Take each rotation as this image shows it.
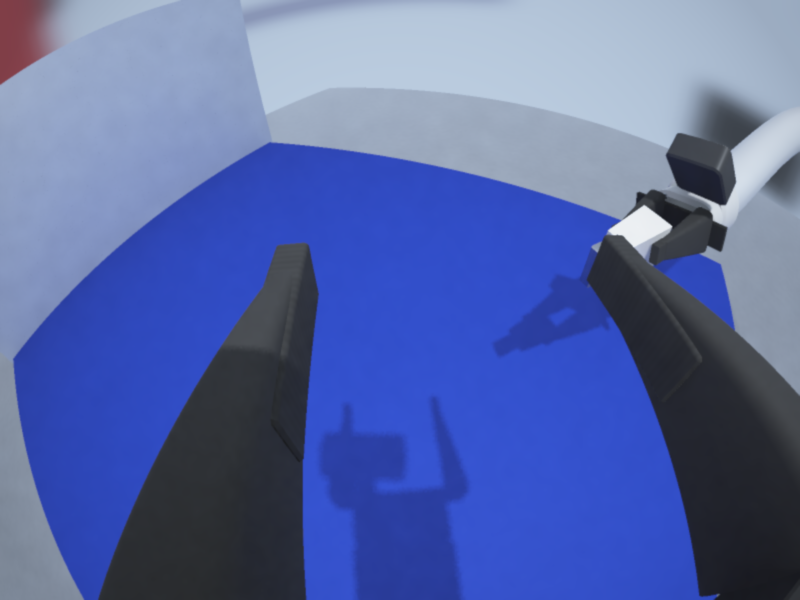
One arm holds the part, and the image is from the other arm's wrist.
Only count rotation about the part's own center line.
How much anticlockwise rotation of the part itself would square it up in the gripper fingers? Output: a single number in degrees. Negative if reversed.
+15

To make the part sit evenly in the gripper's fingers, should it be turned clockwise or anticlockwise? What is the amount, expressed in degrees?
anticlockwise, 15°

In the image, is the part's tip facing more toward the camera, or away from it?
toward
